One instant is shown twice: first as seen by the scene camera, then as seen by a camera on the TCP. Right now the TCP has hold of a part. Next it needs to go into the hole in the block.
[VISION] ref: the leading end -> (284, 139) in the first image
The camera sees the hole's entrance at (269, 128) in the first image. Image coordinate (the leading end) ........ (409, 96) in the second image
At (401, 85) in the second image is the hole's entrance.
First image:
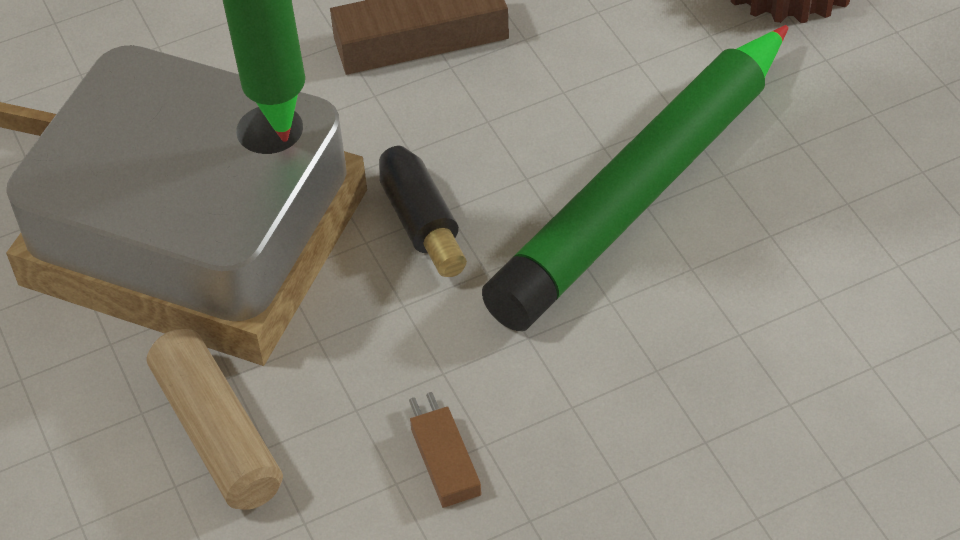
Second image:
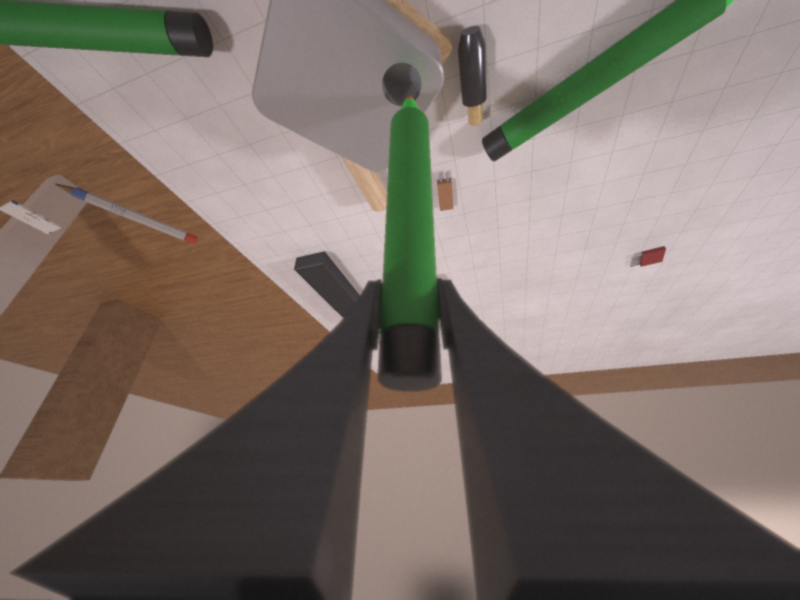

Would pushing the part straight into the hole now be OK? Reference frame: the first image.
No. Shift the part 4 mm left and 5 mm farther from the camera. Then push it straight in.
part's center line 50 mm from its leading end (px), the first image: (260, 16)
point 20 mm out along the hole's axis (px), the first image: (260, 80)
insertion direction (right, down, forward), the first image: [0.04, 0.62, 0.79]
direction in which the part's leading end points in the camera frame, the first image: [0.04, 0.59, 0.81]
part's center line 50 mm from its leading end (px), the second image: (409, 162)
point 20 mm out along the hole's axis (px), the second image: (401, 107)
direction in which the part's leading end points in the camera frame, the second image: [0.02, -0.87, 0.50]
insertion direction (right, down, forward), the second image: [0.00, -0.85, 0.53]
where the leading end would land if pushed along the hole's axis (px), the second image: (409, 96)
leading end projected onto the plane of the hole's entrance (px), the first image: (284, 139)
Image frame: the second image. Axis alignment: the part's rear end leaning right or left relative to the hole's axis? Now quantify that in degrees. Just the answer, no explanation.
left, 0.8°
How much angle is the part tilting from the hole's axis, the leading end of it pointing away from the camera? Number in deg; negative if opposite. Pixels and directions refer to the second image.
-1.9
